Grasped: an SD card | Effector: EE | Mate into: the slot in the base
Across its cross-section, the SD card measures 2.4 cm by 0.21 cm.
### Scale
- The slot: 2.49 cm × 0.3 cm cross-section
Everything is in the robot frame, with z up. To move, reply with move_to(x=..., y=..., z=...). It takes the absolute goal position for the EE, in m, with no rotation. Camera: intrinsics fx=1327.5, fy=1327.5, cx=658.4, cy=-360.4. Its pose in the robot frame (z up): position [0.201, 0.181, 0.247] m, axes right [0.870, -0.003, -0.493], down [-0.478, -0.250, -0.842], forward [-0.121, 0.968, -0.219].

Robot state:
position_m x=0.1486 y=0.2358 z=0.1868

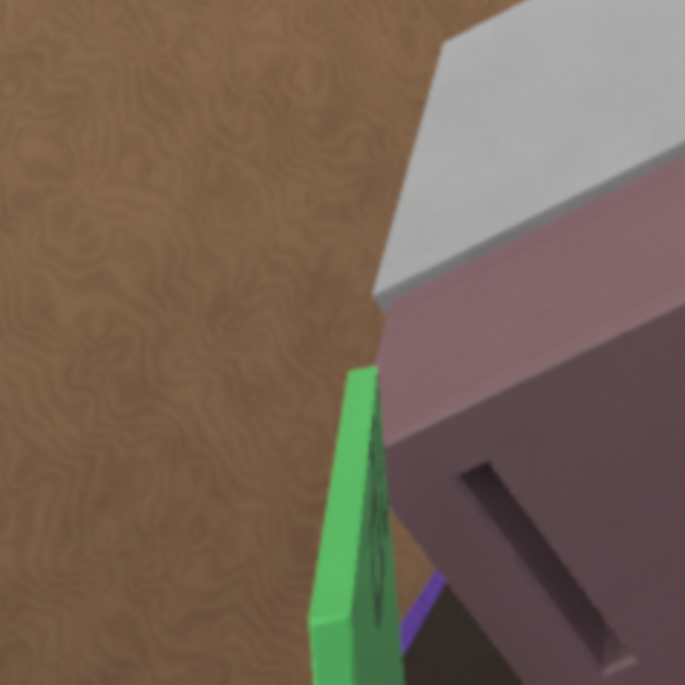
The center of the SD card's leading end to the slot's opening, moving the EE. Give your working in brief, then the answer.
Now at x=0.1486 y=0.2358 z=0.1868
Move by x=-0.0002 y=0.0141 z=-0.0225
x: 0.1486 - 0.0002 = 0.1484
y: 0.2358 + 0.0141 = 0.2499
z: 0.1868 - 0.0225 = 0.1643
=> move_to(x=0.1484, y=0.2499, z=0.1643)
